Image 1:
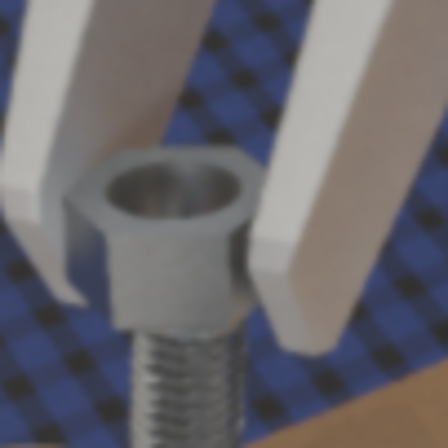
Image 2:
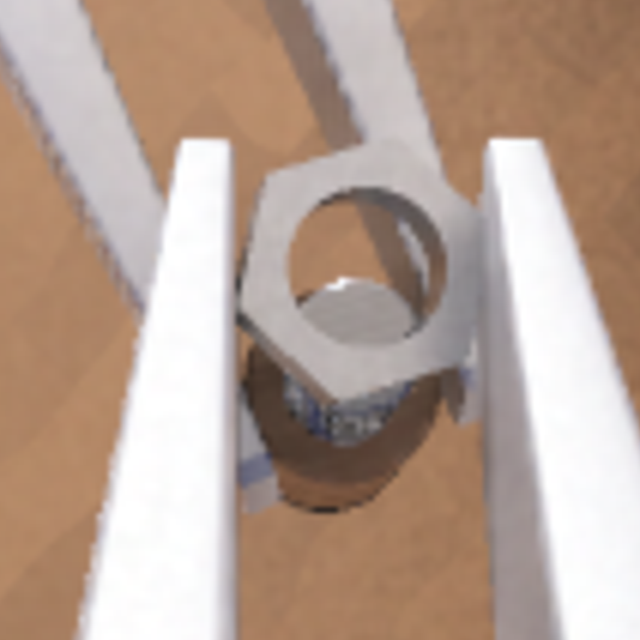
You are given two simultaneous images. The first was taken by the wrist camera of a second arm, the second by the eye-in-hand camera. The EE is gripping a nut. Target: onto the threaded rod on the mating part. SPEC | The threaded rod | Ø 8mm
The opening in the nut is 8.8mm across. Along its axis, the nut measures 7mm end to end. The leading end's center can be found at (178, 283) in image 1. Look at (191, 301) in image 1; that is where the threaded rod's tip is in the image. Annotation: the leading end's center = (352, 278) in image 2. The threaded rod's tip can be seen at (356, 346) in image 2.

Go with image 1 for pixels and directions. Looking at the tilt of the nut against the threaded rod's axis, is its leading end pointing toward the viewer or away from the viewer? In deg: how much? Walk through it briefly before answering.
If it were straight, the nut would be seen about 59° from end-on
It's seen about 62° from end-on
Its back end leans 62 - 59 = 3° away from the viewer, so its leading end points toward the viewer
=> 3° toward

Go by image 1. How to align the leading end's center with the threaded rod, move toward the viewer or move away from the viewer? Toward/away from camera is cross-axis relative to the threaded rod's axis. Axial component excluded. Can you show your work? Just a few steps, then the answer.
Leading end at (178, 283), threaded rod at (191, 301)
Gap along the axis ≈ 3.5 mm
Pushed straight on, it lands at (177, 328)
Its miss has a component of 27.0 px toward the viewer
Scale that way ≈ 7.86 px/mm
Offset = 27.0 / 7.86 = 3.4 mm
=> away

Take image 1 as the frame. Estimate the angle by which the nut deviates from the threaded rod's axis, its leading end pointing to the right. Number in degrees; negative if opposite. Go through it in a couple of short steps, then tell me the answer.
Leading end at (178, 283)
10 mm back along its center line: (171, 143)
If it were straight, that would be at (183, 147)
The difference has a component of 12.2 px to the left
At about 15.98 px/mm, that's 12.2 / 15.98 = 0.8 mm
Its back end leans asin(0.8 / 10) = 5° that way, so its leading end points to the right
=> 5
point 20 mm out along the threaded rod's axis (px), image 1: (201, 30)
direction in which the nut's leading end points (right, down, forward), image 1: [0.07, 0.86, 0.51]
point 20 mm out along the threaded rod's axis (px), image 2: (369, 311)
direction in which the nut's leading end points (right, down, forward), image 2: [-0.08, 0.18, 0.98]
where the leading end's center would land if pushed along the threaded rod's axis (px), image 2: (350, 285)
